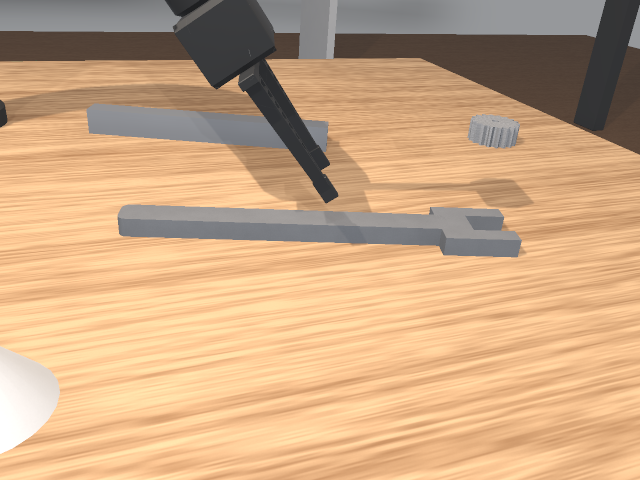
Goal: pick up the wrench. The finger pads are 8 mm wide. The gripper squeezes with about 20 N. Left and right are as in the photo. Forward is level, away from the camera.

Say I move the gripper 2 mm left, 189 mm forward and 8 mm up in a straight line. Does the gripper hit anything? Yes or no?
No
